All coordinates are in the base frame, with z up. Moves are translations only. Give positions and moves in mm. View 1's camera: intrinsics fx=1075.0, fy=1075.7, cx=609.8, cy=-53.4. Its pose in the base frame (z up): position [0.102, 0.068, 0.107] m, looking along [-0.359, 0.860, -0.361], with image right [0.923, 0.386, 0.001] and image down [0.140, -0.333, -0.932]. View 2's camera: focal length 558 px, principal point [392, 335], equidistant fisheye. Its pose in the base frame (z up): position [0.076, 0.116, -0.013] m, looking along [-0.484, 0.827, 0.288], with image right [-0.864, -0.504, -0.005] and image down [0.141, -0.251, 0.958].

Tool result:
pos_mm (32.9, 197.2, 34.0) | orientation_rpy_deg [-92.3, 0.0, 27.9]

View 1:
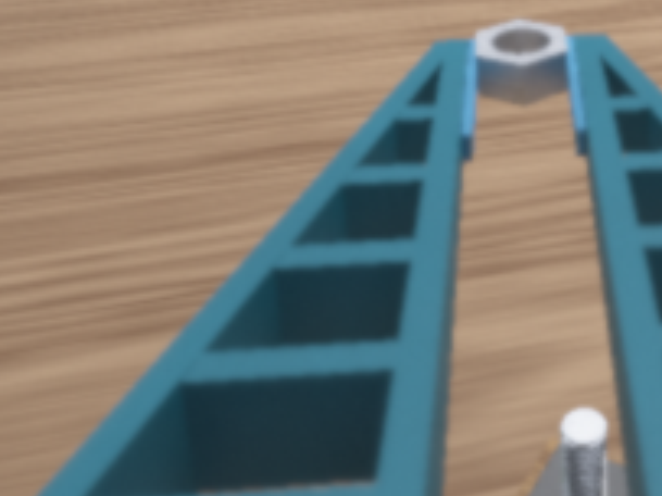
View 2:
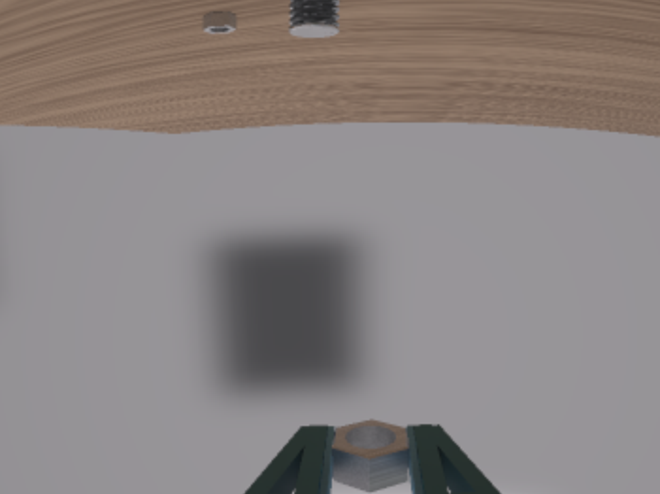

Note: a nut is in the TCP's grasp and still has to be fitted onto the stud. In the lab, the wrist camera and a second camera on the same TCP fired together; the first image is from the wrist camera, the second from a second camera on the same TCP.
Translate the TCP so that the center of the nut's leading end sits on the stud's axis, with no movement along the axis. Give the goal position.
(40.3, 201.5, 34.0)
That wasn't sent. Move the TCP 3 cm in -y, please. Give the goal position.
(32.9, 167.2, 34.0)
